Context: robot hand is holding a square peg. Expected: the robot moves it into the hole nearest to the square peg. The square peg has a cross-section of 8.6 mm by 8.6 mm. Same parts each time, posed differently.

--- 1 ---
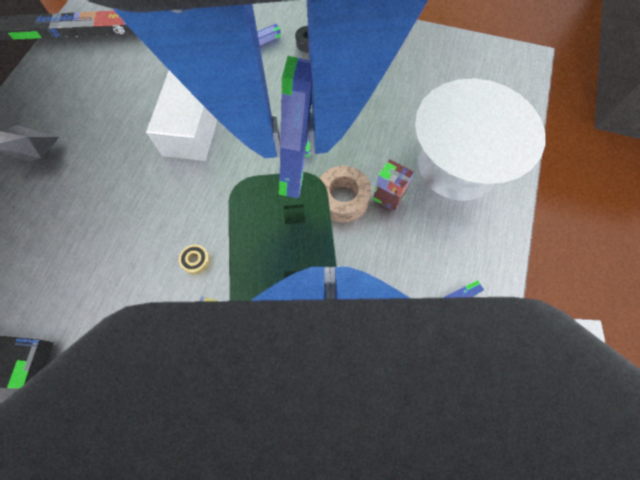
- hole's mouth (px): (294, 214)

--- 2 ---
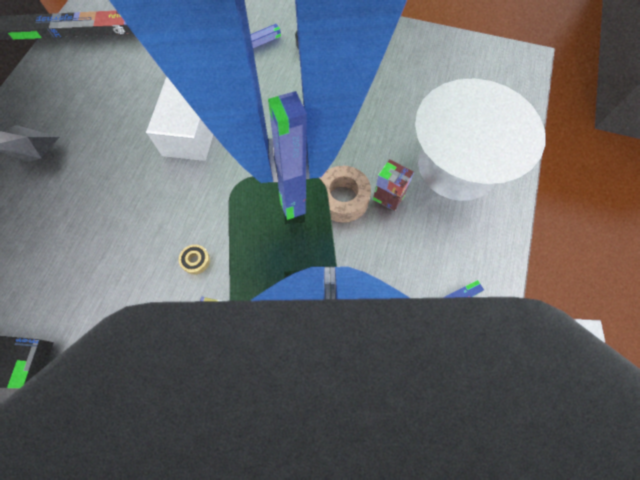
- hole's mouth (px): (294, 214)

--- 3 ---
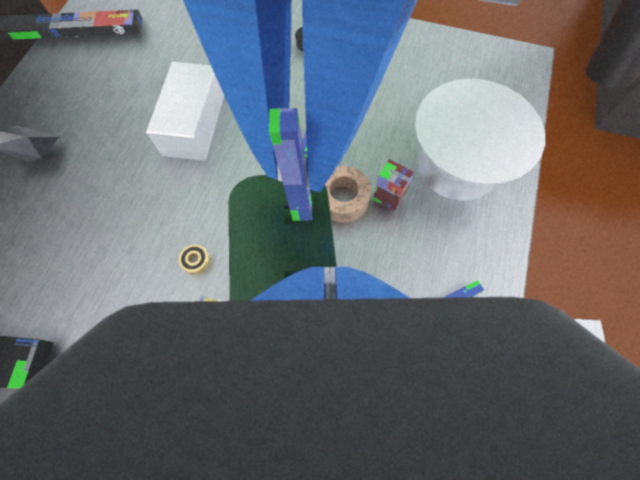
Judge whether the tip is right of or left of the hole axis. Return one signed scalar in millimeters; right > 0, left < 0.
3.9
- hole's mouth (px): (294, 214)

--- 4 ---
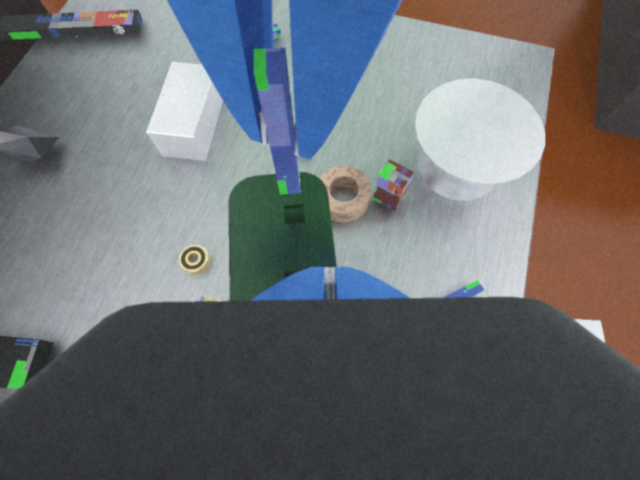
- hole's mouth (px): (294, 214)

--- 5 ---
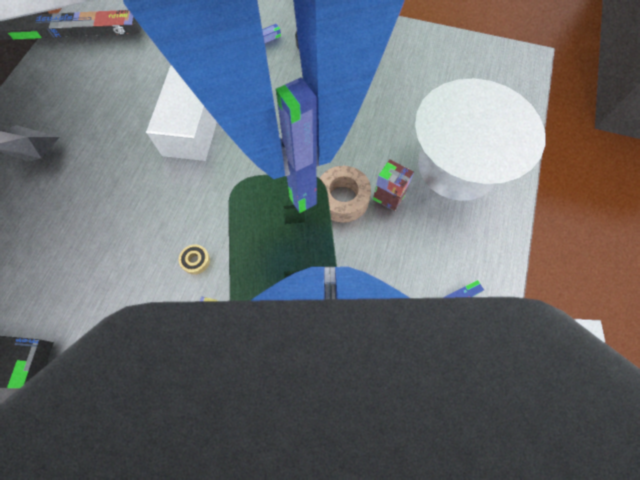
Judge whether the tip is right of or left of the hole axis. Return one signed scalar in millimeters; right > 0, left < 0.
4.8
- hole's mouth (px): (294, 214)

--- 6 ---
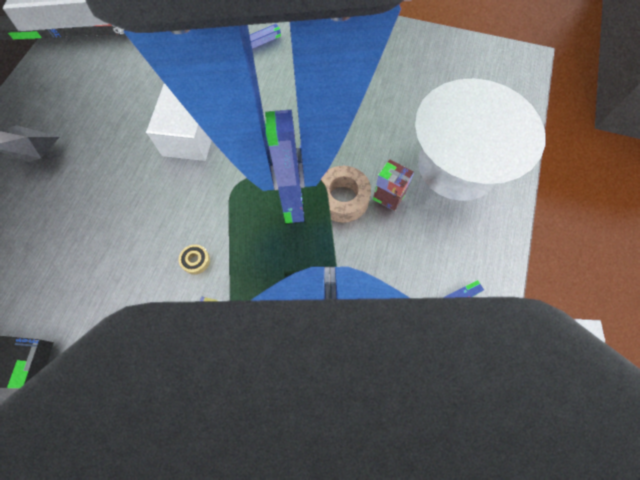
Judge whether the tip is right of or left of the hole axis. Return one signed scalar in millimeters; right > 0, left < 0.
0.0
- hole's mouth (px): (294, 214)

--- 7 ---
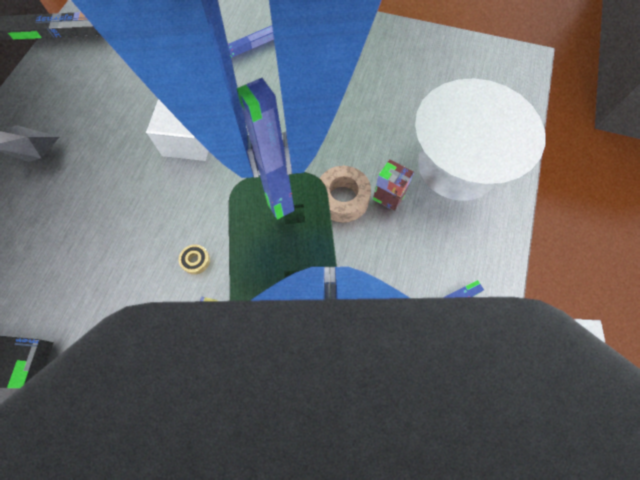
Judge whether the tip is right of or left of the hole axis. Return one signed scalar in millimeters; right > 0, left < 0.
-5.3
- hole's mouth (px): (294, 214)

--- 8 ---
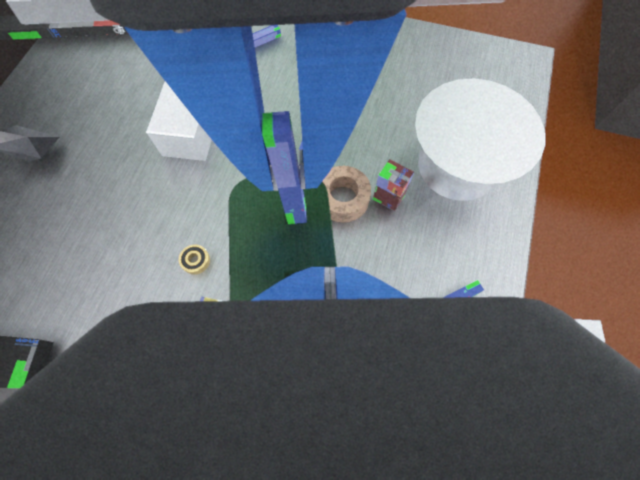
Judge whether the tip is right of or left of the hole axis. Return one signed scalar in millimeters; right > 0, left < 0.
1.2
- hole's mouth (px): (294, 214)
